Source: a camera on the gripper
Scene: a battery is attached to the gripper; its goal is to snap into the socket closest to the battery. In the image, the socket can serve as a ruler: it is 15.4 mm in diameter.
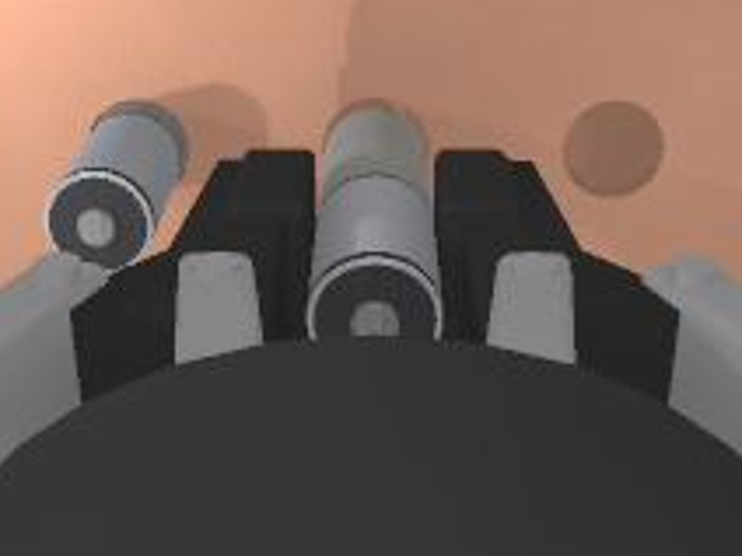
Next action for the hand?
It's lined up and straight, so slide it straight in.
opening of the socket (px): (376, 147)
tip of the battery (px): (375, 155)
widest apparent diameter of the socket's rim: 105 px
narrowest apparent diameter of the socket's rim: 99 px
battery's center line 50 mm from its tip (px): (374, 321)
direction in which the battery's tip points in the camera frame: [0.00, -0.43, 0.90]
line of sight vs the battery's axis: 20°
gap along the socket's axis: 3.9 mm
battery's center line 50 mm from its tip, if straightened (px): (374, 320)
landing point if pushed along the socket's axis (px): (375, 145)
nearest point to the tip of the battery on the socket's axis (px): (376, 157)
